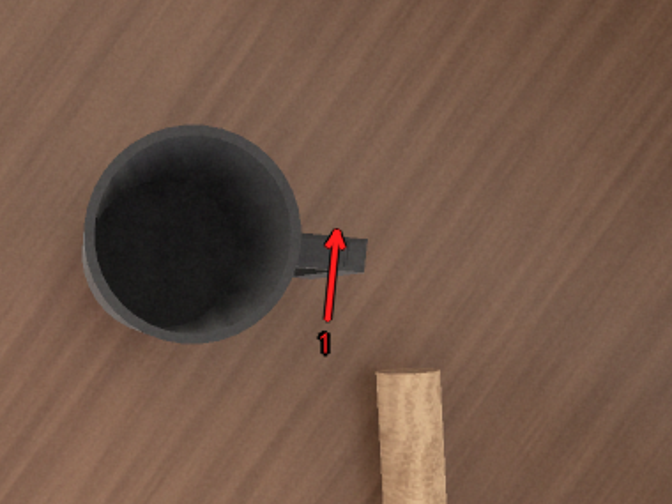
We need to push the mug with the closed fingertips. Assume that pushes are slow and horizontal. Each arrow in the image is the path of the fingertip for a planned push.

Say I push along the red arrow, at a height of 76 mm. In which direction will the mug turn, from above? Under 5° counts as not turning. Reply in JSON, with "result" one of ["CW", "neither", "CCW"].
{"result": "CCW"}
